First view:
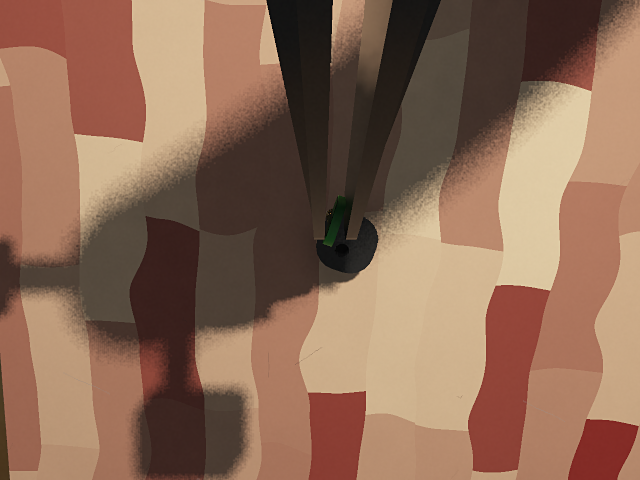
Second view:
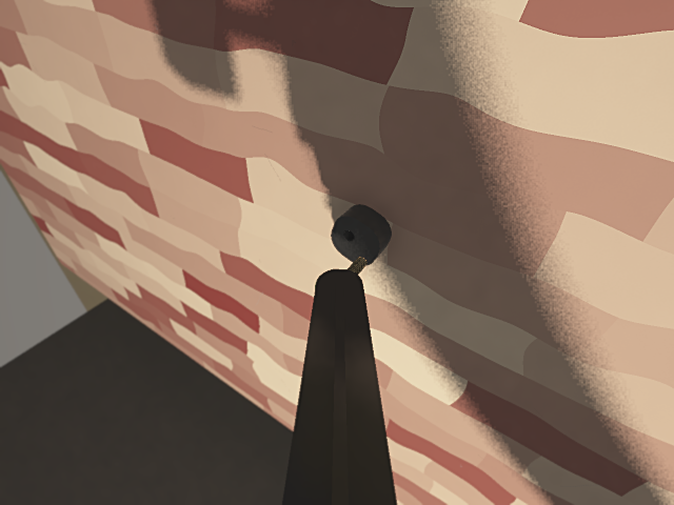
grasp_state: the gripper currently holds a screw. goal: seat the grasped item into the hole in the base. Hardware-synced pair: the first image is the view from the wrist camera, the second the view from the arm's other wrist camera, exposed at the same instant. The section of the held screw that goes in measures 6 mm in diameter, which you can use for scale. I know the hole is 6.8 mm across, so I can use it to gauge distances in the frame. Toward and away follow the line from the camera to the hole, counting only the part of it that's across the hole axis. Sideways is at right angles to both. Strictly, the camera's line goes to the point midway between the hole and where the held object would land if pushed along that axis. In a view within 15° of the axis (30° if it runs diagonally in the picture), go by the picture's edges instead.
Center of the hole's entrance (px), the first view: [341, 250]
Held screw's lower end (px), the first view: [332, 215]
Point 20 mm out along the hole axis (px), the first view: [344, 258]
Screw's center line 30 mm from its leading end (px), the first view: [335, 222]
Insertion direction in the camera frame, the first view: [0.00, -0.16, 0.99]
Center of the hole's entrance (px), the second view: [348, 235]
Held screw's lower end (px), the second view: [362, 261]
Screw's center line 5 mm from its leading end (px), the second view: [356, 267]
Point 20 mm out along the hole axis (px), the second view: [329, 255]
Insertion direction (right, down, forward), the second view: [0.53, -0.53, 0.66]
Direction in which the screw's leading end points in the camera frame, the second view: [0.53, -0.53, 0.66]
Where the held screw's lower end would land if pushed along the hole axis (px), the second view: [381, 239]
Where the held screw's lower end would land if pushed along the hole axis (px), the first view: [331, 211]
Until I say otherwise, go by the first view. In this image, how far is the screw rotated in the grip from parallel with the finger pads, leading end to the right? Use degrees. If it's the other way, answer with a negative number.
0
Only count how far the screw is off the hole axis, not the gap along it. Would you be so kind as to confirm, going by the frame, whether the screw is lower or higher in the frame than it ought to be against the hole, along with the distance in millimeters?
Higher, 20.0 mm
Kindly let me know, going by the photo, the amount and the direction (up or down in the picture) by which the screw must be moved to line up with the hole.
Down, 20.0 mm
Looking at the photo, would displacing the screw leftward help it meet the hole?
No
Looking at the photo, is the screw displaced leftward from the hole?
Yes
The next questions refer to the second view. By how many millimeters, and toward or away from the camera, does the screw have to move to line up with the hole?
15.1 mm away from the camera.
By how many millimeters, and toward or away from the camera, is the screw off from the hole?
15.1 mm toward the camera.
